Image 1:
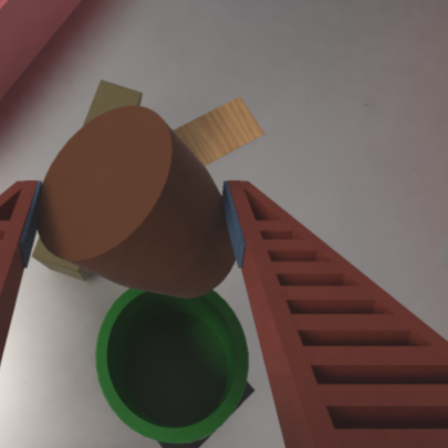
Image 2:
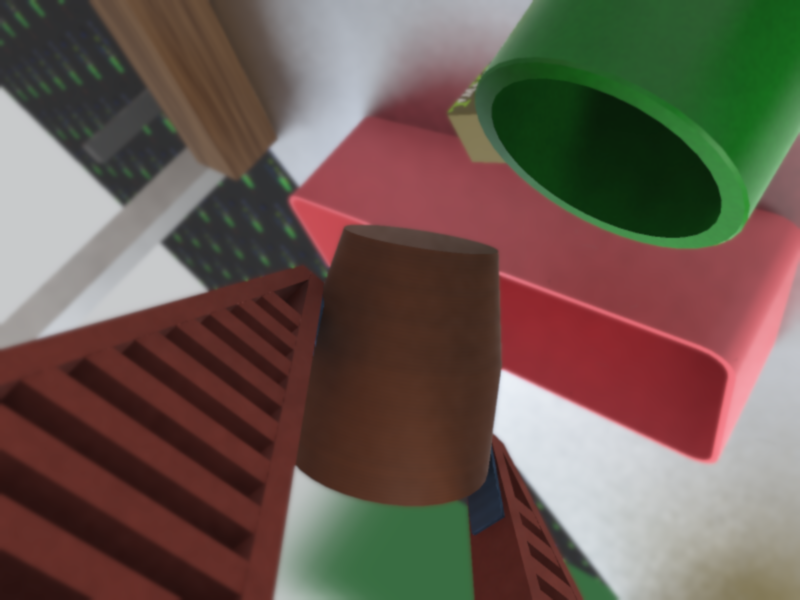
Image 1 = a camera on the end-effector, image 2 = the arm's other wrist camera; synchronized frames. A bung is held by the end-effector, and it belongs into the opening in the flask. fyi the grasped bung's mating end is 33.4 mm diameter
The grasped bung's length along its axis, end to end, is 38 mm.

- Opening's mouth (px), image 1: (170, 352)
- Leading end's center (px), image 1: (193, 247)
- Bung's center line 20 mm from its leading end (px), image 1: (148, 213)
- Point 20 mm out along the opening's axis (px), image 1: (167, 342)
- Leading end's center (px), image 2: (421, 238)
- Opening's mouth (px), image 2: (597, 165)
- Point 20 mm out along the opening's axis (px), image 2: (521, 285)
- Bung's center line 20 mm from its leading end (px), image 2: (402, 354)
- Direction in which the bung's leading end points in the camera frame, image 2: [0.15, -0.97, -0.21]
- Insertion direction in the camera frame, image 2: [0.55, -0.83, 0.13]
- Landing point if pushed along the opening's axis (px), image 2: (480, 149)
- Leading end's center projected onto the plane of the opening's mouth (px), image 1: (193, 266)
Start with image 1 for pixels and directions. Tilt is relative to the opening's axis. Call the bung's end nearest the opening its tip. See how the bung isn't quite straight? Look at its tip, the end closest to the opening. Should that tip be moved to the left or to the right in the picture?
Left
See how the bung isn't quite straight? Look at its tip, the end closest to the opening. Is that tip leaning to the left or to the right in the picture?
Right
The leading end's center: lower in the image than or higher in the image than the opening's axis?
Higher
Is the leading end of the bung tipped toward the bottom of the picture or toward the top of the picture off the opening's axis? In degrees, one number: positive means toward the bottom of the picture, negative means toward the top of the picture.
8
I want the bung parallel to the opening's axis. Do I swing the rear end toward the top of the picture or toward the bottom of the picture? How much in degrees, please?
8° down
